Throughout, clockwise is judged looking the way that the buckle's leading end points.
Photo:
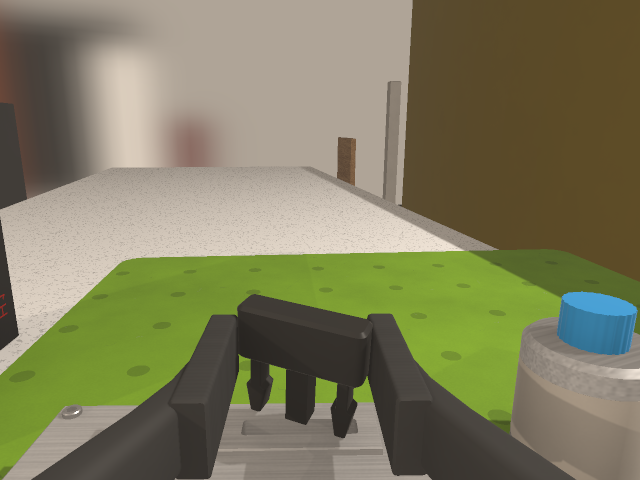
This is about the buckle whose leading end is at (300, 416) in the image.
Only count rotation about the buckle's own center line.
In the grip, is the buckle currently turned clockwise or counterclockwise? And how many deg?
23° clockwise
